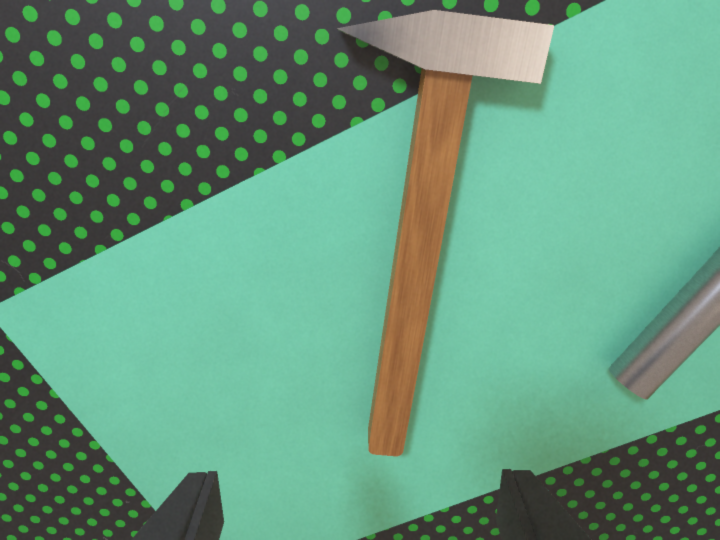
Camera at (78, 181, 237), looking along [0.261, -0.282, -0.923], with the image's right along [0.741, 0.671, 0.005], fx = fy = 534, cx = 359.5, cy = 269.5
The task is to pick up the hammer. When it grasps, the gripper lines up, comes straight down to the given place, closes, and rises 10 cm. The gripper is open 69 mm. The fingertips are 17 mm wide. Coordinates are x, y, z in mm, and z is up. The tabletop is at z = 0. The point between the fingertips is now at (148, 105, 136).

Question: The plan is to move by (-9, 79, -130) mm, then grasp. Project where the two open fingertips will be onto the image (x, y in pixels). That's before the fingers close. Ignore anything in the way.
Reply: (386, 144) and (547, 143)

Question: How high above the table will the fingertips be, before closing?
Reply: 6 mm

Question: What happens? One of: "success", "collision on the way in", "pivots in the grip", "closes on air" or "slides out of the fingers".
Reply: success

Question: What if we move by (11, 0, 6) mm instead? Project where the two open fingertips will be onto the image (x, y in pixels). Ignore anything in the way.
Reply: (253, 538) and (535, 536)

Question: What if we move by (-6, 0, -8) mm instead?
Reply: (210, 461) and (475, 459)

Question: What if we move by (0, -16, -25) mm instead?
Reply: (209, 461) and (439, 459)

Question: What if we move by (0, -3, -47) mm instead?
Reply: (249, 391) and (457, 390)
